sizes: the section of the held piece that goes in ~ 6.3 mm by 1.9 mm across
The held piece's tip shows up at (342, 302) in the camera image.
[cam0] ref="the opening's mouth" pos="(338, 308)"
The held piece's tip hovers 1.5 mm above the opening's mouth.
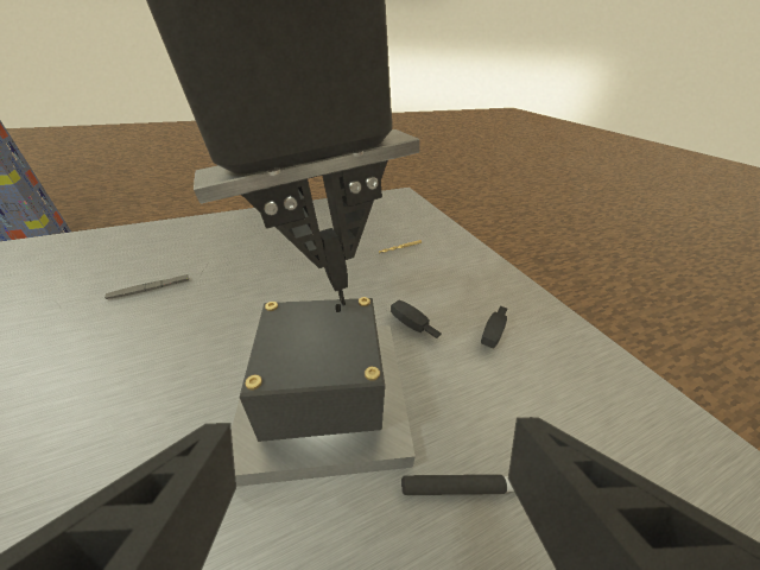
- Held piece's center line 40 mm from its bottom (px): (329, 243)
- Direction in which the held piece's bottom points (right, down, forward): [0.09, 0.78, 0.62]
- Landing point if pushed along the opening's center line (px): (342, 304)
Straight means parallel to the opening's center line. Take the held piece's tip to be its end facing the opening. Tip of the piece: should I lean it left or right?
Left.
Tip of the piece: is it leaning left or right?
Right.
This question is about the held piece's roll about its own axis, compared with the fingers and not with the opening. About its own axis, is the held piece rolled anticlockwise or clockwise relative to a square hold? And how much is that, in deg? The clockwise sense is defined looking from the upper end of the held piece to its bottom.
Hard to tell from this view: somewhere between 24° clockwise and 14° anticlockwise. I'd look again from closer, or from another side.
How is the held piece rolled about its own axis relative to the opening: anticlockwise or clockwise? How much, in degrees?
Hard to tell from this view: somewhere between 3° anticlockwise and 41° anticlockwise. I'd look again from closer, or from another side.
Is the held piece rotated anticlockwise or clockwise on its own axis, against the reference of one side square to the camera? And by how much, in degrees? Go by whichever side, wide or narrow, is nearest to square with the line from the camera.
Can't tell exactly from this view: probably between 3° anticlockwise and 41° anticlockwise. A closer look or another angle would help.
